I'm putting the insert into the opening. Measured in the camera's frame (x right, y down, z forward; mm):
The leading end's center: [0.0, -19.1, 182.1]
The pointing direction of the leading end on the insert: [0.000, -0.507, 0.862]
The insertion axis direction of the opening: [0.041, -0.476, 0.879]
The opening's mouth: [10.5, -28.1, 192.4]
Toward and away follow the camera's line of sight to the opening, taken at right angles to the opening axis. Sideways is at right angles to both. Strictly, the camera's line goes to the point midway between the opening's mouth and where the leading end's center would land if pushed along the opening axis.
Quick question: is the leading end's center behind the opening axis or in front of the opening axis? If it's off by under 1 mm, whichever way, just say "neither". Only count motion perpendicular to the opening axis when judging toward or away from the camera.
Behind
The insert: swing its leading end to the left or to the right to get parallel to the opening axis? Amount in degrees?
Right, 2 deg
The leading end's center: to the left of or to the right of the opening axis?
Left
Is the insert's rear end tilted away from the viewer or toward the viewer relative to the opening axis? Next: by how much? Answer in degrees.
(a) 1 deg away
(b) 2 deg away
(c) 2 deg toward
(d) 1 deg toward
b
